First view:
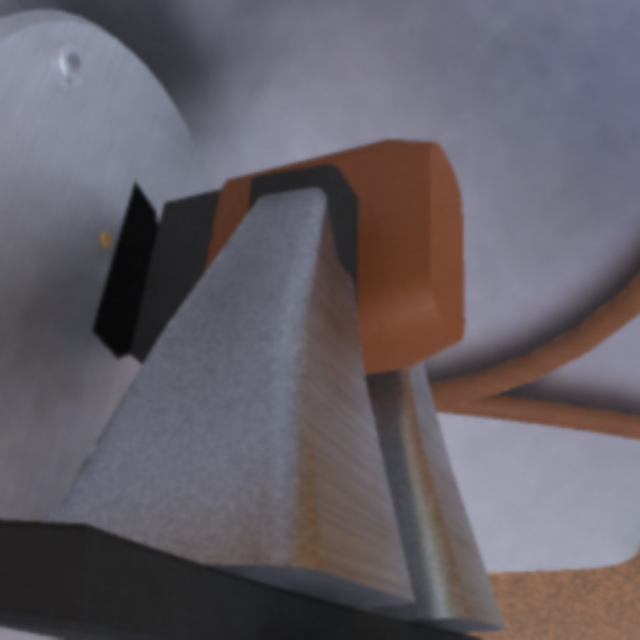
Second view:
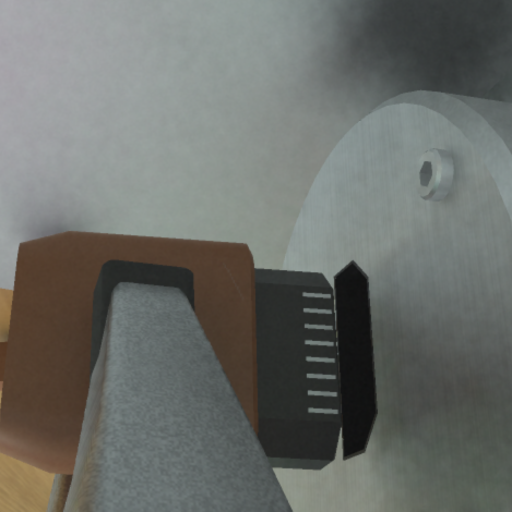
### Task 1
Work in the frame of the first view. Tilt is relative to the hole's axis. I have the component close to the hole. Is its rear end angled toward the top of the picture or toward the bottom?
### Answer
Top

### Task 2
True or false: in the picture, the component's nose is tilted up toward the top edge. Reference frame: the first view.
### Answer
False

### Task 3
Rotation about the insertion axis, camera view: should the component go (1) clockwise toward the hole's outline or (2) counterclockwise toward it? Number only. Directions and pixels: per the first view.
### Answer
1

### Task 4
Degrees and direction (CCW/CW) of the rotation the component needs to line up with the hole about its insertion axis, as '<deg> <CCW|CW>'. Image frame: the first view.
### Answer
2 CW

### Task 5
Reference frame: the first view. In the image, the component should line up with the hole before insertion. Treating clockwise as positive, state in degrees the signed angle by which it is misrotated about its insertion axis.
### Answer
-2°

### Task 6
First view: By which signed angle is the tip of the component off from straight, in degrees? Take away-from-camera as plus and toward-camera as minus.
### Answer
+5°

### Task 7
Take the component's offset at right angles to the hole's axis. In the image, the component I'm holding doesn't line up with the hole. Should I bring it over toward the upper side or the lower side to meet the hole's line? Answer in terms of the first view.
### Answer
upper

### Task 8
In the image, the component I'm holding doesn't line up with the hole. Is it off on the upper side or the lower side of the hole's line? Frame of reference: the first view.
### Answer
lower
